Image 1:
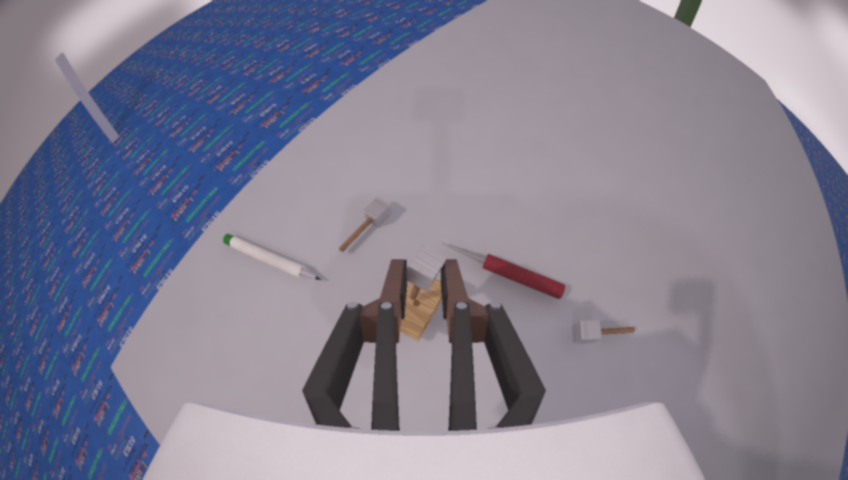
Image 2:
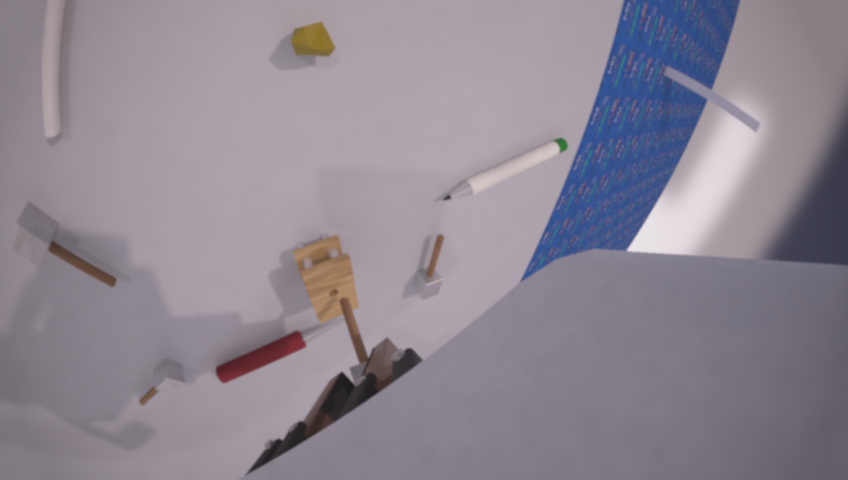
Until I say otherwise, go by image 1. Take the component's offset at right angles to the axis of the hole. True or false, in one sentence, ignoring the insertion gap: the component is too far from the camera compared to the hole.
True, it is too far from the camera.
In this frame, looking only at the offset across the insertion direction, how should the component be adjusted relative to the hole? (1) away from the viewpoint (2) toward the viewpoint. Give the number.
2
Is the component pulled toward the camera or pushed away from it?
pushed
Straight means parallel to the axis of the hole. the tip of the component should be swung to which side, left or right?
right
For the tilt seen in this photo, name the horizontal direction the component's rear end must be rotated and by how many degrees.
Left, 9.5°
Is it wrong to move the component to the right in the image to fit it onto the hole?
No
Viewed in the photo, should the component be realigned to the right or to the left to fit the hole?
Right
